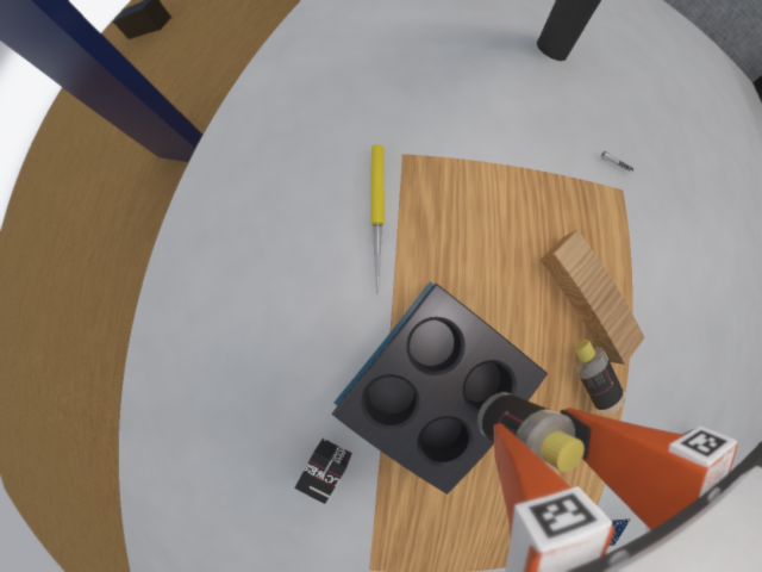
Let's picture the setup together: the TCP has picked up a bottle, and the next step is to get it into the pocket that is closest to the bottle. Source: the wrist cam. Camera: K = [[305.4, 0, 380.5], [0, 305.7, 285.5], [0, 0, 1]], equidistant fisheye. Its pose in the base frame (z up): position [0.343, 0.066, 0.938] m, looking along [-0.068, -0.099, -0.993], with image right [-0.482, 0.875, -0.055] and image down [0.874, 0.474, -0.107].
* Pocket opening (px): [490, 388]
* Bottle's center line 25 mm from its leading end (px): [520, 428]
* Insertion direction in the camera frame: [0.05, 0.11, 0.99]
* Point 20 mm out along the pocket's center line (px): [500, 395]
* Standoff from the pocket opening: 1.48 cm
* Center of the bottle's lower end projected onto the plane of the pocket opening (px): [490, 408]
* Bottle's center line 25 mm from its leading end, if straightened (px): [514, 430]

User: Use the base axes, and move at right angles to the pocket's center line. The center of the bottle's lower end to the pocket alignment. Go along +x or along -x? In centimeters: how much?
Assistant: -x, 1.08 cm

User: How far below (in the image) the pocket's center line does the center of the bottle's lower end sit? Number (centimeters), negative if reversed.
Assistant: +1.29

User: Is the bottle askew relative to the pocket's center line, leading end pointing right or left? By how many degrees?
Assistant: Left, 9 degrees

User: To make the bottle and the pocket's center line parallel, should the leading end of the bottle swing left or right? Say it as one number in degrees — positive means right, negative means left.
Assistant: +9

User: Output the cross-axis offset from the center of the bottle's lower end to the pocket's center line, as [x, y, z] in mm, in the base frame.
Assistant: [-10.8, -7.2, 0.0]

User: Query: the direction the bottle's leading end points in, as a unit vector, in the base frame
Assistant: [0.09, -0.12, -0.99]

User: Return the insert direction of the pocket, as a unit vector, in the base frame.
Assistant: [0.00, 0.00, -1.00]
